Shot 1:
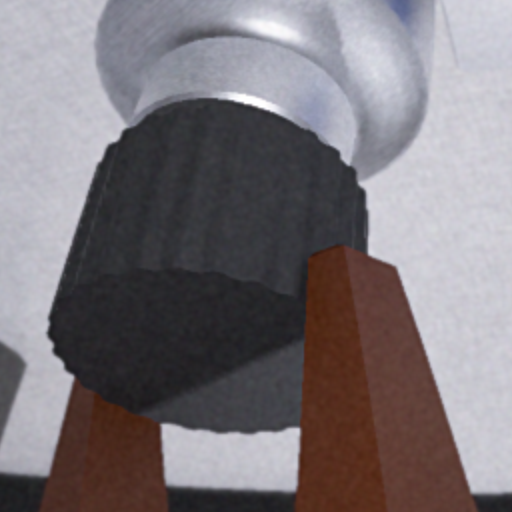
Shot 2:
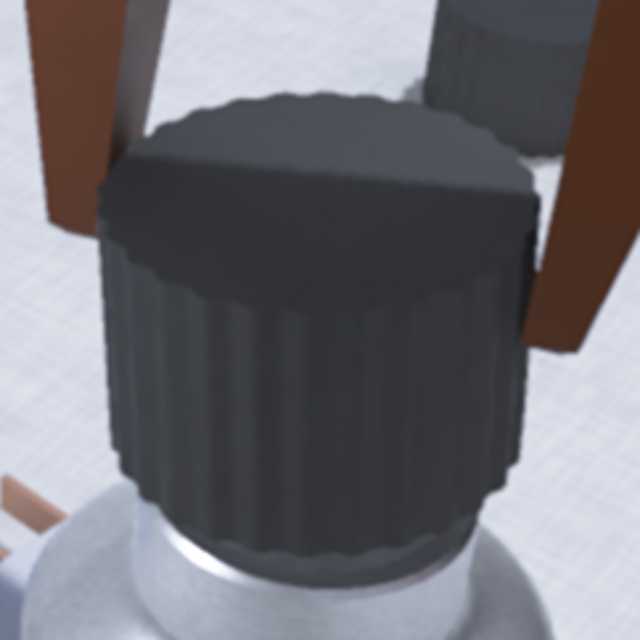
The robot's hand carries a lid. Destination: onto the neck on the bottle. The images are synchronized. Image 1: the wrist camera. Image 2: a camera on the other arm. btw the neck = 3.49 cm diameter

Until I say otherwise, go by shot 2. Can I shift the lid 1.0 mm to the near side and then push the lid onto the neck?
No. Tilt the lid's rear end 6.0° right, pivoting on its leading end. Then make that move, and guide it straight on.
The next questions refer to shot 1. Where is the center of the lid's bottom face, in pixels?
(229, 209)
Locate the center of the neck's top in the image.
(231, 176)
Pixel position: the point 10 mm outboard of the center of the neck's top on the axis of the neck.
(217, 228)
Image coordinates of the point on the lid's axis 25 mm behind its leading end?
(203, 352)
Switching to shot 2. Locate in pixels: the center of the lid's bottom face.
(315, 425)
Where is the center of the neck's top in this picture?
(311, 477)
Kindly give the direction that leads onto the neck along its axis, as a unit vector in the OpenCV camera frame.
[-0.08, 0.80, 0.60]
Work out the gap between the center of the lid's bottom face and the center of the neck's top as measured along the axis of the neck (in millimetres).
5.9 mm
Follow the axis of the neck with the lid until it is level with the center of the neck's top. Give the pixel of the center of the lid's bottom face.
(309, 470)
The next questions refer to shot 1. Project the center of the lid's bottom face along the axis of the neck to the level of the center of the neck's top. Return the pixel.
(237, 178)
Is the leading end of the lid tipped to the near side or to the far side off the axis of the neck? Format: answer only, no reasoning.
Far side
